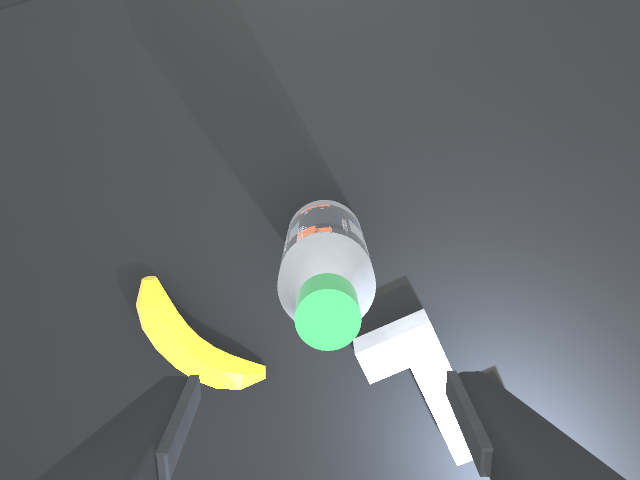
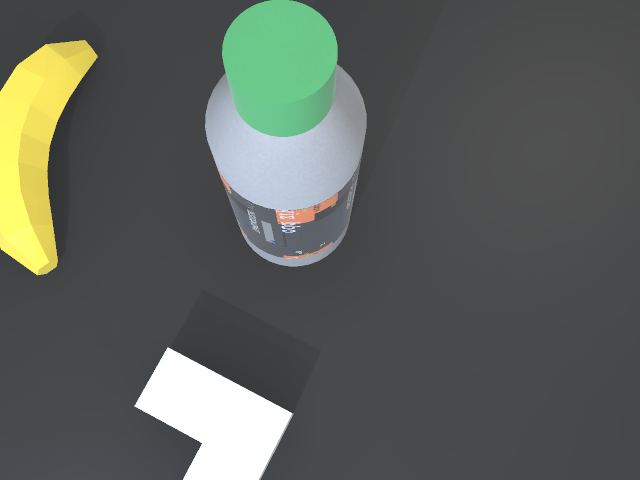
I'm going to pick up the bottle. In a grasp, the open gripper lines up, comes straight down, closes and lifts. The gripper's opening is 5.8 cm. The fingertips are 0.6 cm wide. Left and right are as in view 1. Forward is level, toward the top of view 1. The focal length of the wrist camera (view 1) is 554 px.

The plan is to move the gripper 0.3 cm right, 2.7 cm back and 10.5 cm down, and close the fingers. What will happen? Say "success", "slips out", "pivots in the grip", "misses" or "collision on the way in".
success

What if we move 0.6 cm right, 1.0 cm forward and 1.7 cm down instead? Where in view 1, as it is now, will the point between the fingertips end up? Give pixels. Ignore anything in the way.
(345, 315)
